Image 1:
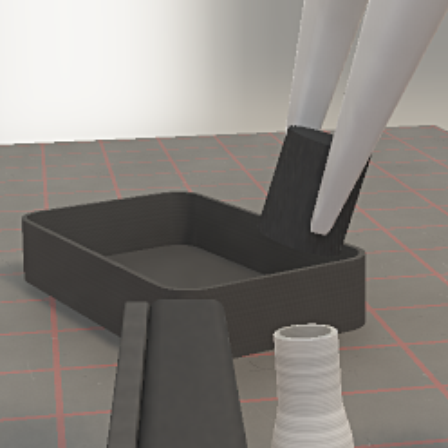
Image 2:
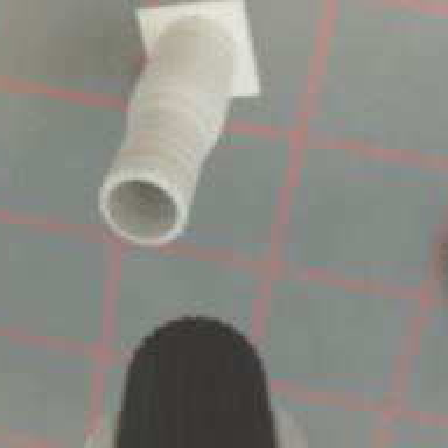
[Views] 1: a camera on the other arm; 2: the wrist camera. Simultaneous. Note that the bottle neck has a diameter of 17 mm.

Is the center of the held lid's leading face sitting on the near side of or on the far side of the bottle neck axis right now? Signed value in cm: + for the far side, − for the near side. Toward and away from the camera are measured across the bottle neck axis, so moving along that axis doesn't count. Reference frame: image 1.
-1.67

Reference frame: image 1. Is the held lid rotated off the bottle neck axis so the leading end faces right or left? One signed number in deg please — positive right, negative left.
-20.7

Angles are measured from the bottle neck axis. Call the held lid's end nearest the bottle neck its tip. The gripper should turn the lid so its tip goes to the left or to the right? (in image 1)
So the tip goes to the right.

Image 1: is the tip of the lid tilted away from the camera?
yes
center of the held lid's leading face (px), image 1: (298, 240)
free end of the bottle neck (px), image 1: (305, 331)
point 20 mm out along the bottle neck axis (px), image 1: (300, 256)
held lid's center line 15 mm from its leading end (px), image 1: (316, 183)
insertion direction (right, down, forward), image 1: [0.07, 1.00, 0.07]
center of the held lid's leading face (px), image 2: (195, 386)
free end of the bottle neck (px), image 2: (142, 209)
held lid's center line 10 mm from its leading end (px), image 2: (195, 436)
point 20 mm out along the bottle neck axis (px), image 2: (110, 298)
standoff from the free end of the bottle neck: 2.73 cm
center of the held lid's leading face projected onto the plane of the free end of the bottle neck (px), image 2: (223, 247)
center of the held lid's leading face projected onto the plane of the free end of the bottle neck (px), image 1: (305, 347)
